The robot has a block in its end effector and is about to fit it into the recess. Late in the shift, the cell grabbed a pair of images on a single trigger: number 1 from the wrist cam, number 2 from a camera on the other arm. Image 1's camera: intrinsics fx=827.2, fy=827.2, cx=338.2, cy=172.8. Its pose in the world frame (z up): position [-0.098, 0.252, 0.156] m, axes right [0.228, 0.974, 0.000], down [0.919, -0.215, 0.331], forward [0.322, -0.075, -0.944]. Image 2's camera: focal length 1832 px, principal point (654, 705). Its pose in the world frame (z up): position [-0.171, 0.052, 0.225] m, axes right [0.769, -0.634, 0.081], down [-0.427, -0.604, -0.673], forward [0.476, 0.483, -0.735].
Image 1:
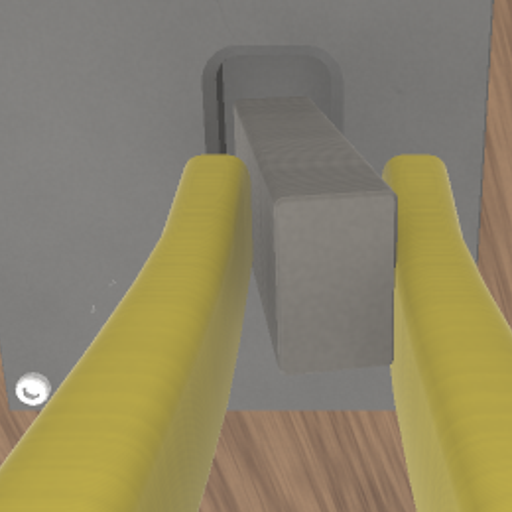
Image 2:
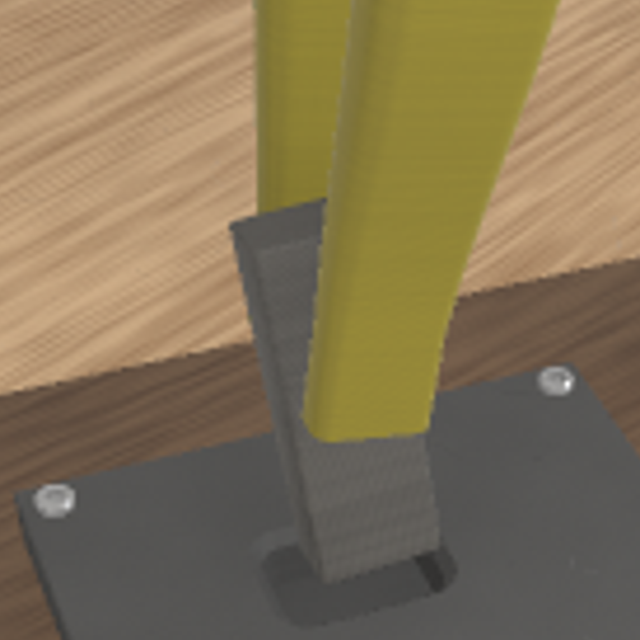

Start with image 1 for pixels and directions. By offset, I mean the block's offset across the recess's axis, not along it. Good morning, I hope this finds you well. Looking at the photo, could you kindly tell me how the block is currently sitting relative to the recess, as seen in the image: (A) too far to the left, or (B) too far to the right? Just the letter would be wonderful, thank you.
B
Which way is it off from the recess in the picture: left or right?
Right
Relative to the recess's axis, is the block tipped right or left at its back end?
right
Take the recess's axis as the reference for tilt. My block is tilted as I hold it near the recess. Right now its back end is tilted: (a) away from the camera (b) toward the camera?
b
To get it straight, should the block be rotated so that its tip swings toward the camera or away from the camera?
Toward the camera
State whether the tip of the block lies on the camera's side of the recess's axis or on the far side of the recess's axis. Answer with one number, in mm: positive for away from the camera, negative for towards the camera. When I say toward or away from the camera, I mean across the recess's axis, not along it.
3
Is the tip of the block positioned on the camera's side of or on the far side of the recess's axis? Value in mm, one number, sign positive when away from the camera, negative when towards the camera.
3
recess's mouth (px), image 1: (273, 135)
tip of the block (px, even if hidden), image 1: (273, 156)
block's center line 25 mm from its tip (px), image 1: (296, 201)
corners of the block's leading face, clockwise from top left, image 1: (236, 101), (307, 98), (309, 207), (240, 212)
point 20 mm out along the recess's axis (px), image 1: (263, 176)
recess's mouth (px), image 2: (352, 562)
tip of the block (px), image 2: (370, 548)
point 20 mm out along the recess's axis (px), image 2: (347, 462)
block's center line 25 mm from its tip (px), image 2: (343, 406)
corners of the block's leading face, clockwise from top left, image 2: (302, 548), (413, 513), (439, 548), (326, 585)
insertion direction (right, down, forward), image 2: [-0.08, 0.67, 0.74]
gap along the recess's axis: 2 mm
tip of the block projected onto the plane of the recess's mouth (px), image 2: (371, 557)
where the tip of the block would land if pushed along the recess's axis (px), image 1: (274, 152)
